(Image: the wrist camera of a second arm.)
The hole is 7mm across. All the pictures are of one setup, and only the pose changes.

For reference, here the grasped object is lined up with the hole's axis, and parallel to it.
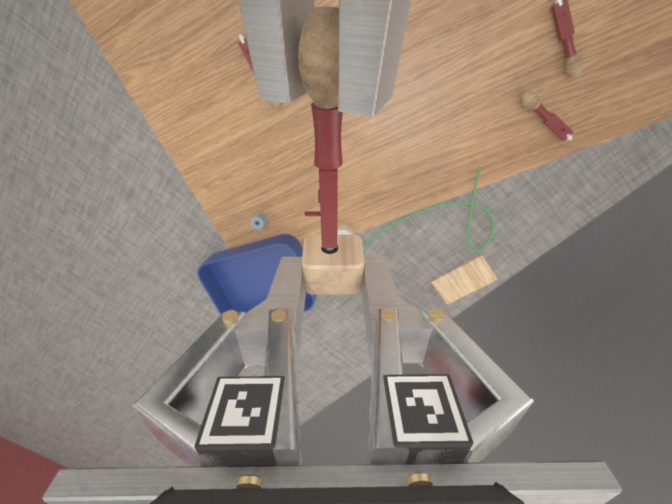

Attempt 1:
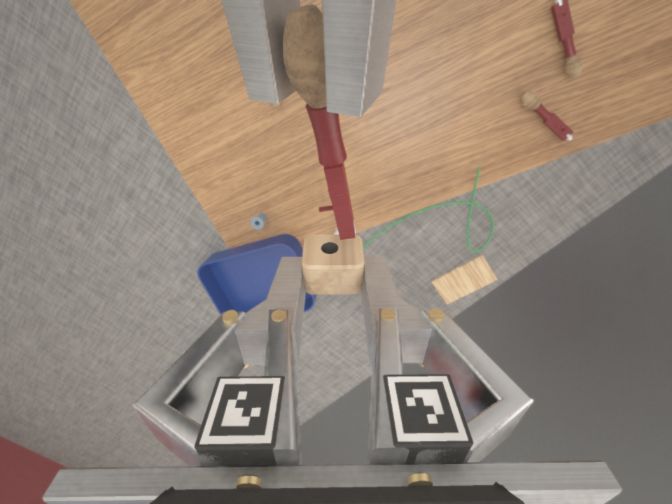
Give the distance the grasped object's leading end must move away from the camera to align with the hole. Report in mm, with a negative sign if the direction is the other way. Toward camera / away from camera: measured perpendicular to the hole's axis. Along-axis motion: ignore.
-4.6
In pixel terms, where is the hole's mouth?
(329, 248)

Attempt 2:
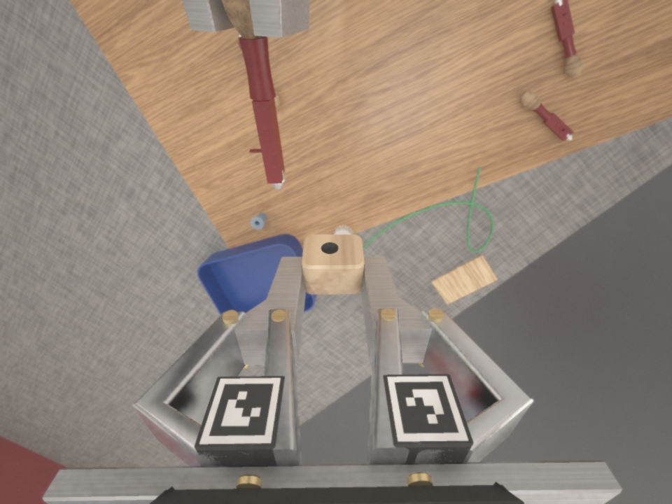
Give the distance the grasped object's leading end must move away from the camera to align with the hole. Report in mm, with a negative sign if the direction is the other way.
-28.8
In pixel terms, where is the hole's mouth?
(329, 248)

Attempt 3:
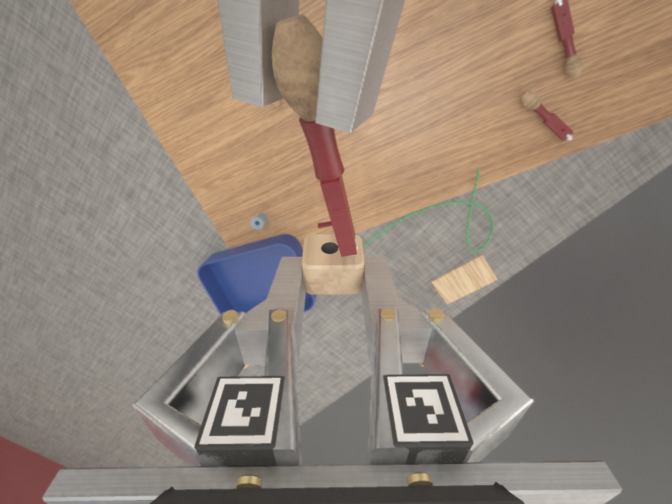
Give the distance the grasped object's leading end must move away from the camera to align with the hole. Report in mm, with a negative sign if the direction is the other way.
3.9
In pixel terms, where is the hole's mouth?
(329, 248)

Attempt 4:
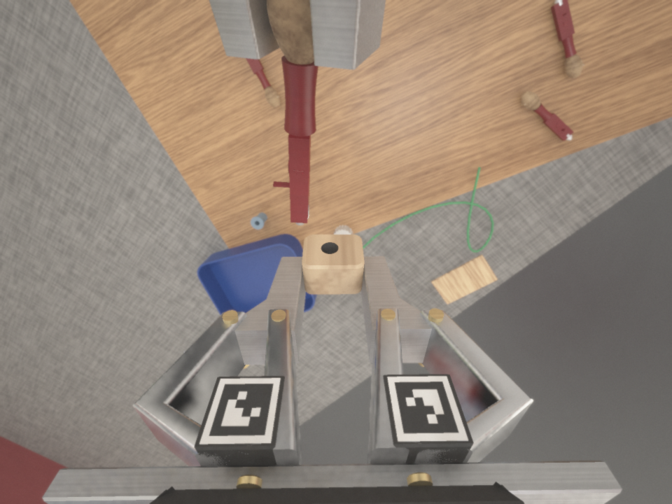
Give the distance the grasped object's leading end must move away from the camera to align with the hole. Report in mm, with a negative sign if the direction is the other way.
-1.9
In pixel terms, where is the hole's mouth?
(329, 248)

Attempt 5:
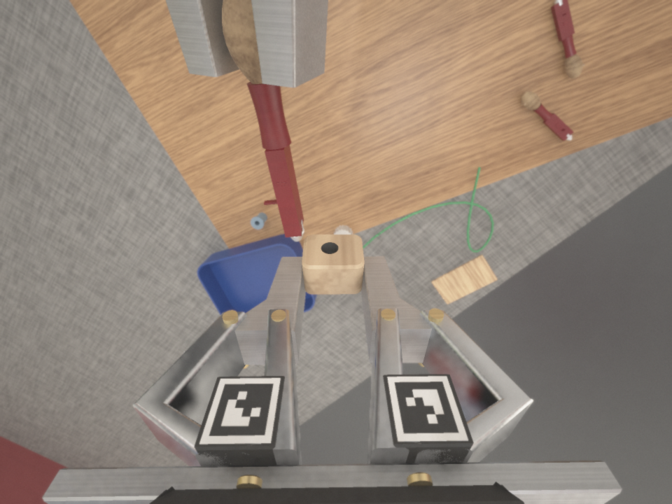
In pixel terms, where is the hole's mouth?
(329, 248)

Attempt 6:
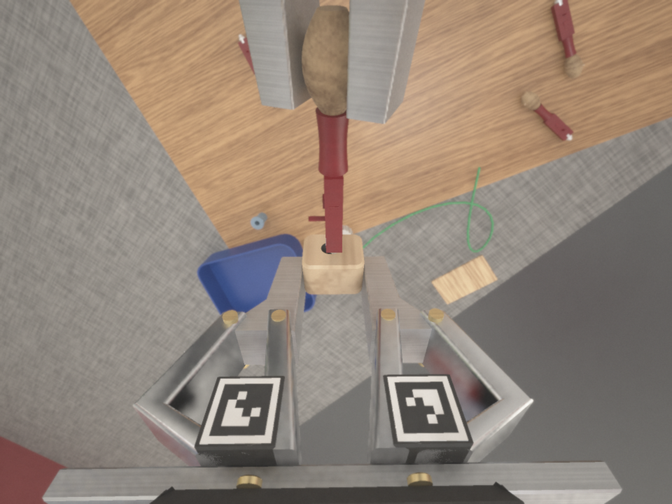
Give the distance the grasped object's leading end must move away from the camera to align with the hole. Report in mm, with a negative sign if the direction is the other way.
2.8
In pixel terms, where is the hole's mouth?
(329, 248)

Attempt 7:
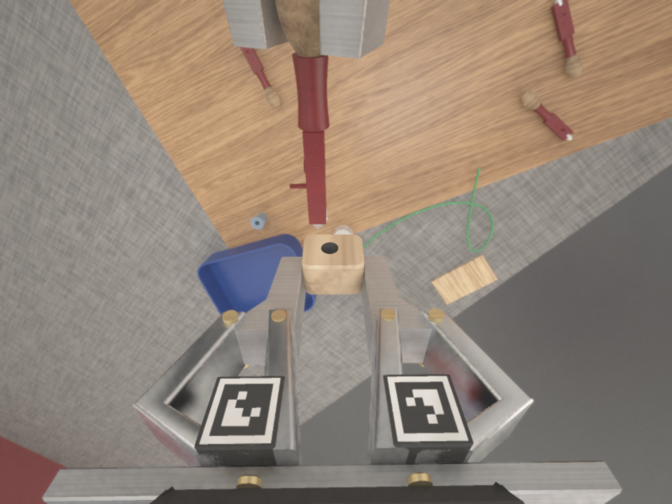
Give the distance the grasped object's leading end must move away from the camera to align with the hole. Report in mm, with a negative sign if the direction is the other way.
1.1
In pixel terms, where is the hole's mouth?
(329, 248)
